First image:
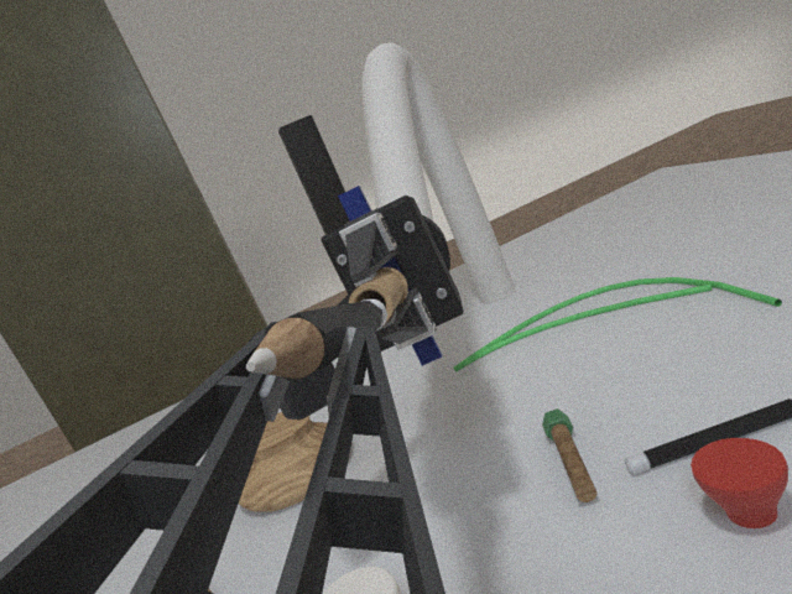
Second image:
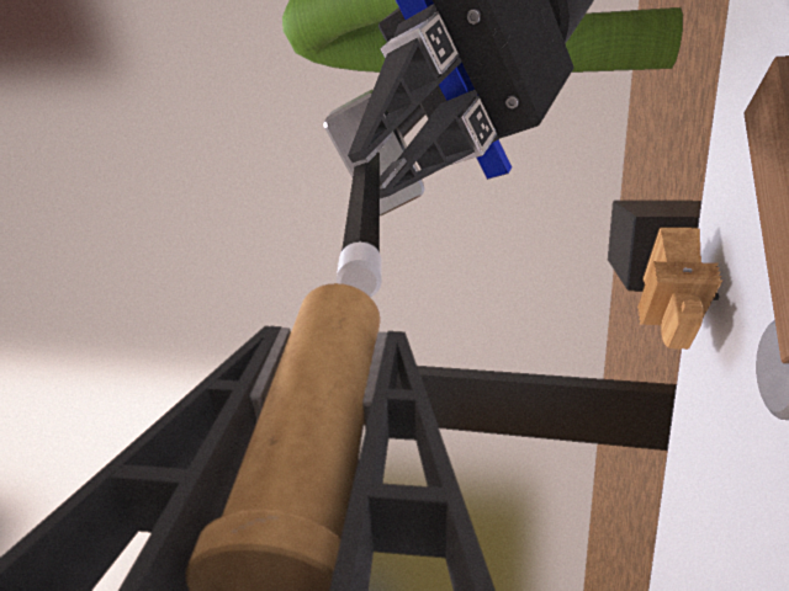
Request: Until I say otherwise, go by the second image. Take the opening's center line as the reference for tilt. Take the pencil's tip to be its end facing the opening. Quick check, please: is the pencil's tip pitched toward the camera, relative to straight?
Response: Yes
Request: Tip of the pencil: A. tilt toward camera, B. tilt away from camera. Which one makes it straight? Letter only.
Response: B
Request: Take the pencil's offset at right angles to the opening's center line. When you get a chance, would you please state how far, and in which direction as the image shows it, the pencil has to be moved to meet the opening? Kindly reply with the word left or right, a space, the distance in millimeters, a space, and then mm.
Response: left 1.9 mm
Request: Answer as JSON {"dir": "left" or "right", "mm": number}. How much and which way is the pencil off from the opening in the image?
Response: {"dir": "right", "mm": 1.9}
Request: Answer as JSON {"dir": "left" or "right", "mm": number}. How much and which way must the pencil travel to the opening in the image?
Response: {"dir": "left", "mm": 1.9}
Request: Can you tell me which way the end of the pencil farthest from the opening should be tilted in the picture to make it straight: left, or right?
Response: Right
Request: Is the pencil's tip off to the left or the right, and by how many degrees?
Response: The right, 4°
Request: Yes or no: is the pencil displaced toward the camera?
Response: No
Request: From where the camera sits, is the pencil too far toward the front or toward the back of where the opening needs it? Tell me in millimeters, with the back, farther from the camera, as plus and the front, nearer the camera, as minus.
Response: +1.7 mm
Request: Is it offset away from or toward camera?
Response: Away
